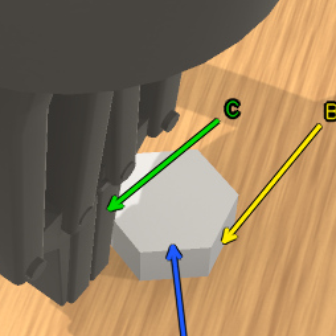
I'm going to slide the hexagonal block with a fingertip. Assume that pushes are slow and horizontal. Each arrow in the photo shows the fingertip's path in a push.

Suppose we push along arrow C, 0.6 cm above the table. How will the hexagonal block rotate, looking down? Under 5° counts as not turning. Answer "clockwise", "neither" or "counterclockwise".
counterclockwise
